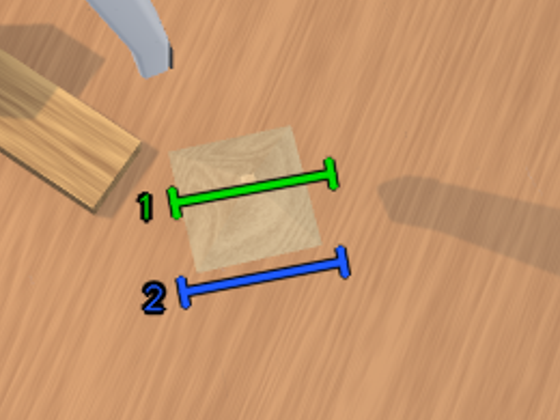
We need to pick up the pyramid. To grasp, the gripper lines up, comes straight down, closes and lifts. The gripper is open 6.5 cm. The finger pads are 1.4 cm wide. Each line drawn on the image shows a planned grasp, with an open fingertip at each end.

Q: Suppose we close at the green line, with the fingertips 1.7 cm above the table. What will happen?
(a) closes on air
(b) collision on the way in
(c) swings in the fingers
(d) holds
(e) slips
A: e
